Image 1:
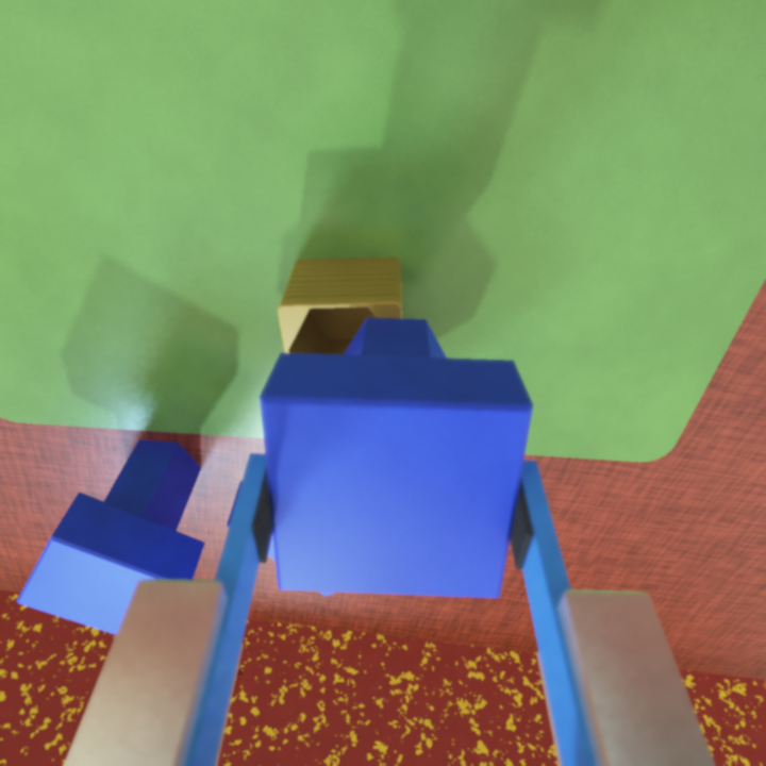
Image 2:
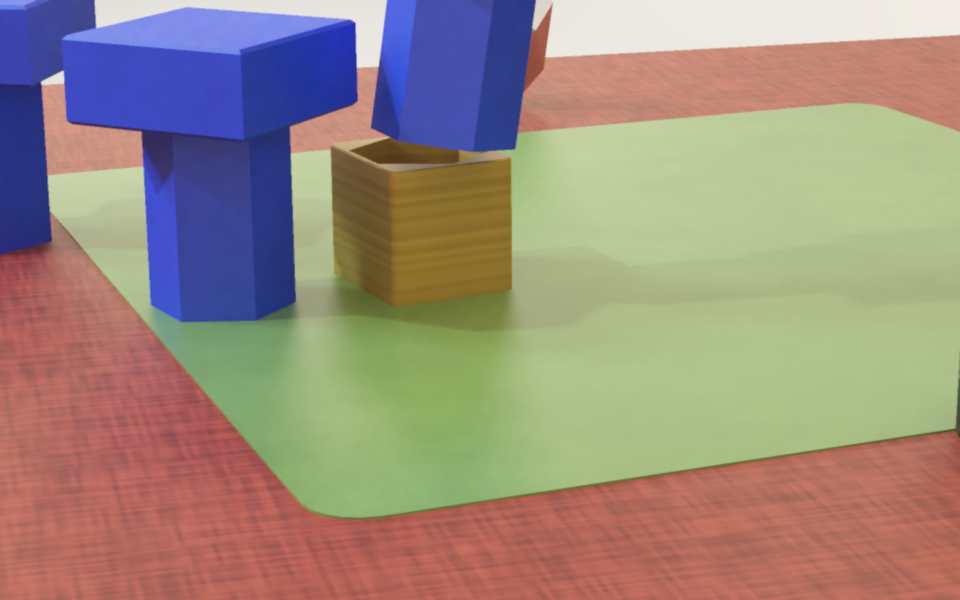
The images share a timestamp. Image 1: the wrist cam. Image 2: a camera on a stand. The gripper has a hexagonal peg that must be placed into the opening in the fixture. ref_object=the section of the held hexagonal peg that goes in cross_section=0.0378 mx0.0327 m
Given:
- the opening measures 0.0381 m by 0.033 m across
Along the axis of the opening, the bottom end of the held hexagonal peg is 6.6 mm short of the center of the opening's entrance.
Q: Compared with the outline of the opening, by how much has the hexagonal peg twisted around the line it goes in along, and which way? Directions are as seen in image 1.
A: Clockwise, 3°.

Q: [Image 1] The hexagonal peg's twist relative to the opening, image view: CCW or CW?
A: CW

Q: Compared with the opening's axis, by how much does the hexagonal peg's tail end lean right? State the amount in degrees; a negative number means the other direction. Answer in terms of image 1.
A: -1

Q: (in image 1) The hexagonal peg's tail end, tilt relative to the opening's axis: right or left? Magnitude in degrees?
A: Left, 1 degree

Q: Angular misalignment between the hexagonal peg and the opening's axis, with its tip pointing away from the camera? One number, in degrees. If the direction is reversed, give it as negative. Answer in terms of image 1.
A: 9
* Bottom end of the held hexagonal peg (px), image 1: (394, 364)
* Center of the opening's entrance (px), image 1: (343, 350)
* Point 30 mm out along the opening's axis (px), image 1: (334, 405)
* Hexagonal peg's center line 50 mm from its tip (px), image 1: (393, 450)
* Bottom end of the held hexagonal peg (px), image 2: (442, 138)
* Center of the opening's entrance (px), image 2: (419, 150)
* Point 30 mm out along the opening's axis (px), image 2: (417, 38)
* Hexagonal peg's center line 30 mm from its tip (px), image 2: (458, 22)
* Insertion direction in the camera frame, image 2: [0.01, 0.96, 0.28]
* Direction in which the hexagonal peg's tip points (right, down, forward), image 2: [-0.13, 0.97, 0.20]
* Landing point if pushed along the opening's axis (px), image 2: (443, 163)
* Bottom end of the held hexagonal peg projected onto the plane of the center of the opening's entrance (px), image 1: (394, 353)
